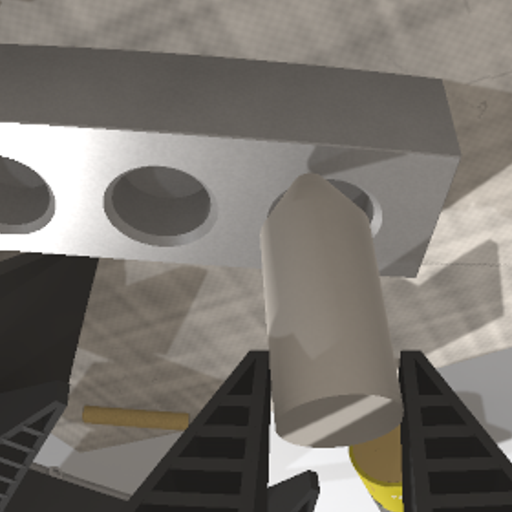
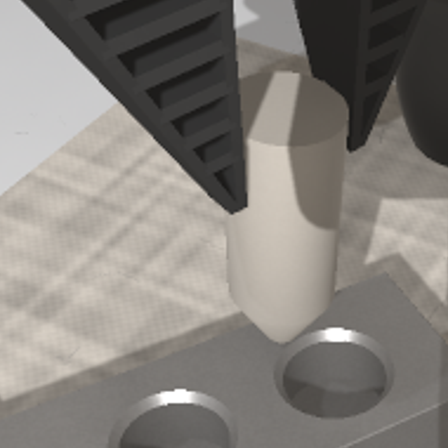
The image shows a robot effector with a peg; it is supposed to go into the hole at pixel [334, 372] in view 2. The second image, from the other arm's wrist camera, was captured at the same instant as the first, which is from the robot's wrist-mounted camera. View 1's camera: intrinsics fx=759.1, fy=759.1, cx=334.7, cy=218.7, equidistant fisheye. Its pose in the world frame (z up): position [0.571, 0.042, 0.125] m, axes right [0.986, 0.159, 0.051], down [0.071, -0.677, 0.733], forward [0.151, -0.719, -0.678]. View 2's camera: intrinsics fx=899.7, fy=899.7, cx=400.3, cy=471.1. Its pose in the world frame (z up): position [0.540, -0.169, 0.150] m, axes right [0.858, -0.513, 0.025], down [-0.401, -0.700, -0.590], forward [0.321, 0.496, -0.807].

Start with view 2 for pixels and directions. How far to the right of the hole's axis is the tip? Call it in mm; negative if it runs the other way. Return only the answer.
-9.3
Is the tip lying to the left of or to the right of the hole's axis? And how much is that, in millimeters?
left, 9.3 mm
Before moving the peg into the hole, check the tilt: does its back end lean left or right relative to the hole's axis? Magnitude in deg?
right, 5 degrees
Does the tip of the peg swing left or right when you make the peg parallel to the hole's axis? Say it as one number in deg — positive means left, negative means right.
-5
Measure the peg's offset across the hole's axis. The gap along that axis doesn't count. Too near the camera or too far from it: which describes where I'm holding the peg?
Too far from it.
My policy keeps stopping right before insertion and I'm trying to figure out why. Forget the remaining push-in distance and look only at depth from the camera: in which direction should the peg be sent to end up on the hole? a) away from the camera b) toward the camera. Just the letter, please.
b
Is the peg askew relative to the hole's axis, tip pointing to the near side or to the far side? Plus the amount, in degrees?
far side, 1 degree
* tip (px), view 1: (309, 184)
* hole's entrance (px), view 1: (324, 220)
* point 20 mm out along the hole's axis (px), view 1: (329, 302)
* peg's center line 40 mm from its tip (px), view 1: (334, 381)
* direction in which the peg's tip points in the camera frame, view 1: [-0.12, -0.77, 0.63]
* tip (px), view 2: (281, 331)
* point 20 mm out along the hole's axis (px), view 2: (330, 292)
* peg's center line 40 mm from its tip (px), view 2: (284, 148)
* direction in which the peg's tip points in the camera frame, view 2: [-0.12, 0.58, 0.81]
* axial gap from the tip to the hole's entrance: 2.6 mm
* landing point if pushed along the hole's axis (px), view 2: (282, 340)
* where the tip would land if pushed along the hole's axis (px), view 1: (308, 174)
